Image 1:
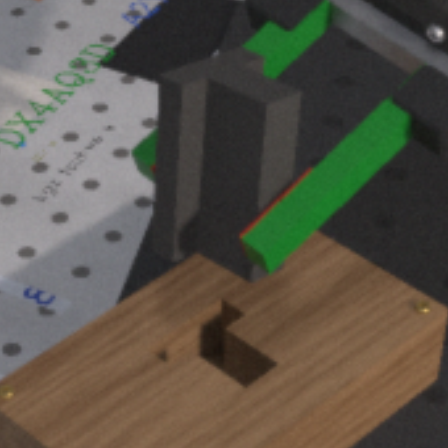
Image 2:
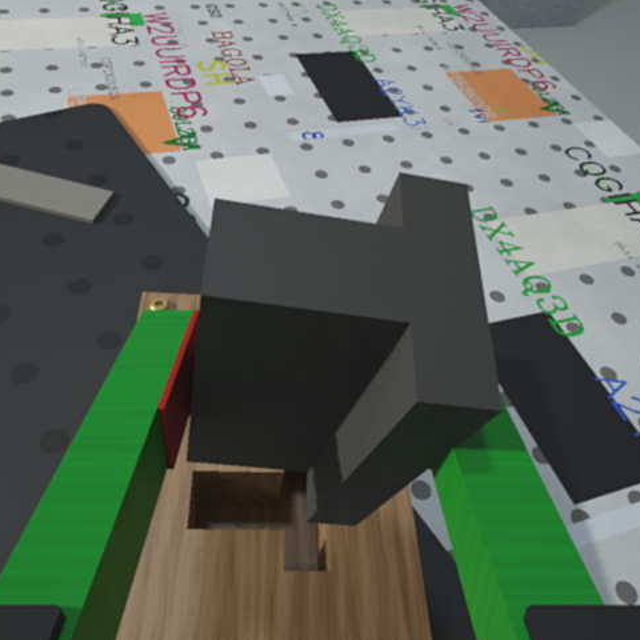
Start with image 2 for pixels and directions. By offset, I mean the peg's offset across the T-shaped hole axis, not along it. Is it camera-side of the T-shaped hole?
Yes.

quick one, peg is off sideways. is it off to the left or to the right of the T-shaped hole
to the right

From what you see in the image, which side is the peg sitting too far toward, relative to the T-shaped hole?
The right

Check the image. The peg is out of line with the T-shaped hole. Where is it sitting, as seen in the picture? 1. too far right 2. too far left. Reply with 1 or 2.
1

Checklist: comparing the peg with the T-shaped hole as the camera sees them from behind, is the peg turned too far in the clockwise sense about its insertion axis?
Yes

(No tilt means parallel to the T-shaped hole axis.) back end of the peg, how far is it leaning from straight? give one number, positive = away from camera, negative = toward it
-8°

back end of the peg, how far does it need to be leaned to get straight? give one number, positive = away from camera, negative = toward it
+8°

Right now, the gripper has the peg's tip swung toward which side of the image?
Left

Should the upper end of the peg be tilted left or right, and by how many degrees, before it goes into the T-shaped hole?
Left, 6 degrees
